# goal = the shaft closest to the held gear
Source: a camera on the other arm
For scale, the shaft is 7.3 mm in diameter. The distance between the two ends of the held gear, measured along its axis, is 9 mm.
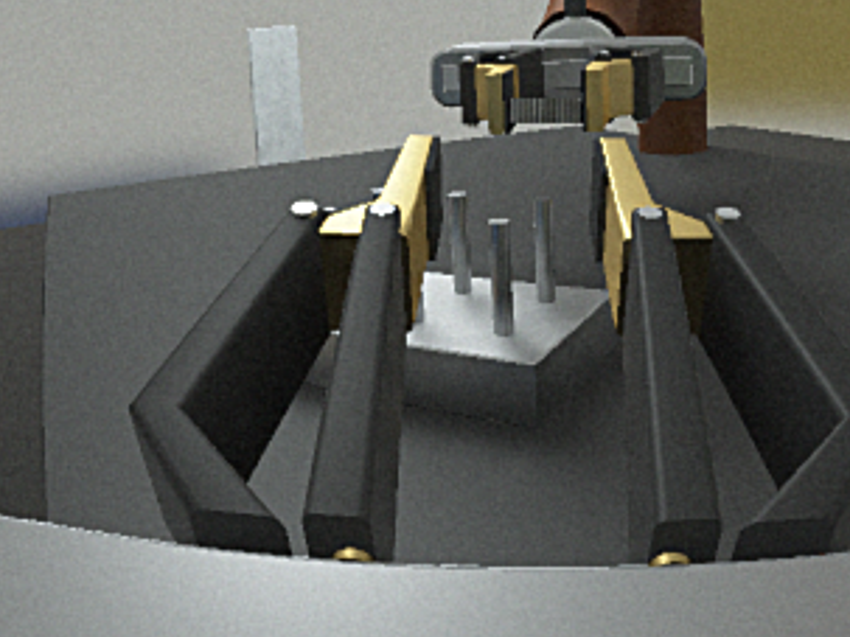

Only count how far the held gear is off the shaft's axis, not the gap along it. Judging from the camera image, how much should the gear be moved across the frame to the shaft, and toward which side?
2.7 mm toward the left

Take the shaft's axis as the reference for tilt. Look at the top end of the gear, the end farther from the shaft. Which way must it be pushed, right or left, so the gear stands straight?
Left

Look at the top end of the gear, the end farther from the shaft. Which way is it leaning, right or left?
Right

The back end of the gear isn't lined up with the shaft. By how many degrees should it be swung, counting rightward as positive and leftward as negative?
-4°

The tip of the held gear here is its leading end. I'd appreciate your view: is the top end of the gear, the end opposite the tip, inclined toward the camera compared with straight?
No

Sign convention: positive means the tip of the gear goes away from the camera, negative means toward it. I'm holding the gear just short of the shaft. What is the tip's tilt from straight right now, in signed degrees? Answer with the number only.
-5
